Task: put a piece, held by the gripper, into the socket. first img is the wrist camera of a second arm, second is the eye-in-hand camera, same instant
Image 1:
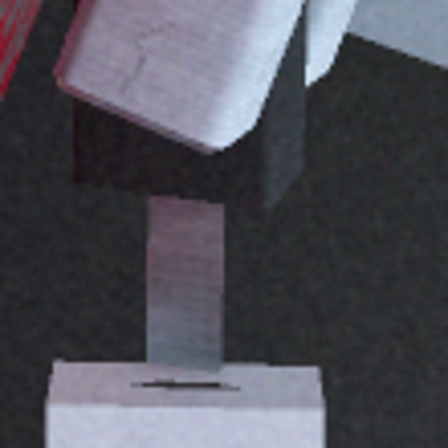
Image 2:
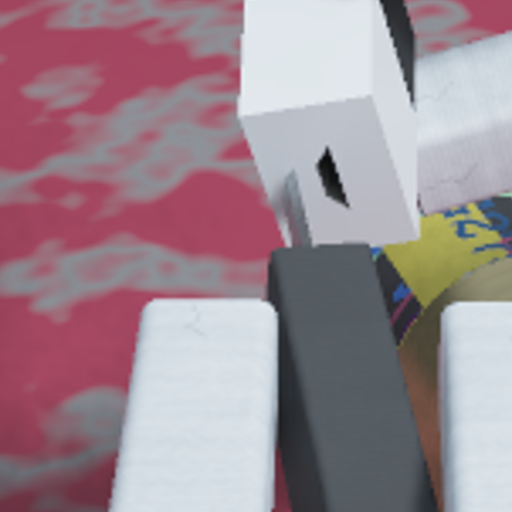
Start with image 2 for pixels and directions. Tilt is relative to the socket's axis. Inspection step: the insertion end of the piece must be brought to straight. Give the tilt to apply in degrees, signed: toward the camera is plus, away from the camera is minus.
2.8°

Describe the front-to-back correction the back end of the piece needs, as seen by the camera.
Leaning away from the camera

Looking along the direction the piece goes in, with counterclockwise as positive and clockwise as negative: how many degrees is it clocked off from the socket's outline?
-18.0°

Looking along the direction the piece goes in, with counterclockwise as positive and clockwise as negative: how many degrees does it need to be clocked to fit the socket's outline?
18.0°

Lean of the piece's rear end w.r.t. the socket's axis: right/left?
Right

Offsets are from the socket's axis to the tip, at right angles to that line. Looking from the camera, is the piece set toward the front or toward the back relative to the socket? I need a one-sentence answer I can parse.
It is set toward the back.

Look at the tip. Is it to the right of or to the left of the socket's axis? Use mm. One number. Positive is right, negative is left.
-3.1

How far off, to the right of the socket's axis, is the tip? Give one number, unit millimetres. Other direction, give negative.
-3.1

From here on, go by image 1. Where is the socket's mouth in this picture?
(185, 385)

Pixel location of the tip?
(185, 365)

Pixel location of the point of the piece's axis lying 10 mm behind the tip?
(188, 209)

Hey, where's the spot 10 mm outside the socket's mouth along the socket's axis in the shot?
(189, 216)

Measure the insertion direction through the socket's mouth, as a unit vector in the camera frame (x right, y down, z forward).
[-0.02, 0.99, 0.16]

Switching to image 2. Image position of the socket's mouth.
(330, 179)

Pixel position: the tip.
(288, 190)

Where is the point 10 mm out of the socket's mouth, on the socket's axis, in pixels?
(328, 279)

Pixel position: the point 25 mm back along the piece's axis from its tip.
(346, 441)

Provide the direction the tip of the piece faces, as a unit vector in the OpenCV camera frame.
[-0.16, -0.58, 0.80]

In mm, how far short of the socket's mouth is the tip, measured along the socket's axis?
0.3 mm

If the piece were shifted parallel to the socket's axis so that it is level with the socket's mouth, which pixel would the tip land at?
(288, 186)

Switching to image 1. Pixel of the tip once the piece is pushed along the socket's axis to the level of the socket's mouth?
(184, 371)
